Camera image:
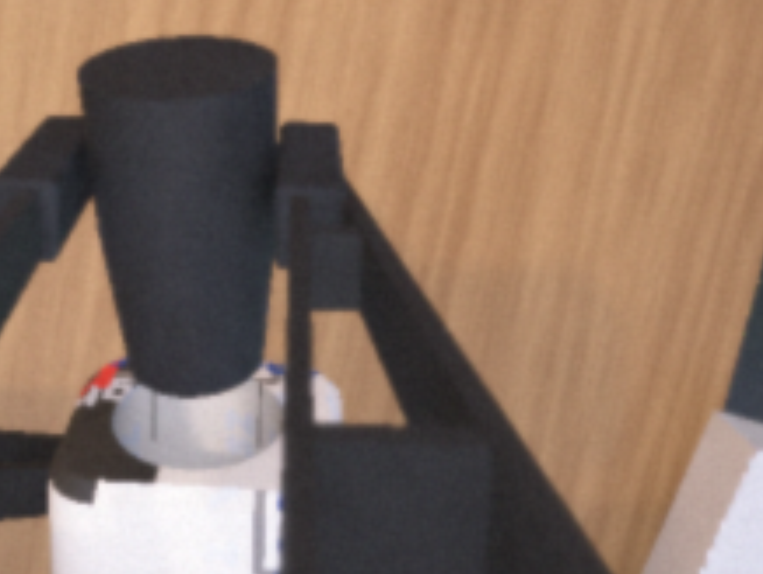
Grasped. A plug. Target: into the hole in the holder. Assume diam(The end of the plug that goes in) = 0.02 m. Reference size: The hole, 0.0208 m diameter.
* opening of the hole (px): (199, 415)
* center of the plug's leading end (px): (196, 354)
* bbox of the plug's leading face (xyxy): [128, 316, 264, 398]
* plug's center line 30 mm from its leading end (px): (181, 111)
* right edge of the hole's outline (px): (284, 413)
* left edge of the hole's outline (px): (112, 417)
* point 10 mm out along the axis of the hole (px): (199, 339)
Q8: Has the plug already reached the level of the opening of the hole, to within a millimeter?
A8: no
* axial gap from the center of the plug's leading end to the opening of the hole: 10.1 mm
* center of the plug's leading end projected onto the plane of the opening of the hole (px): (196, 433)
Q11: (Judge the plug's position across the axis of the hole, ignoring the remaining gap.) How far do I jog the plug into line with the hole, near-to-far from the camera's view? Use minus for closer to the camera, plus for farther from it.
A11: +3.6 mm
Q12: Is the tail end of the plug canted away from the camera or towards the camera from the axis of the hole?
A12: towards
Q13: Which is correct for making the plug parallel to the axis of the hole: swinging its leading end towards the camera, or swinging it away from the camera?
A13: towards
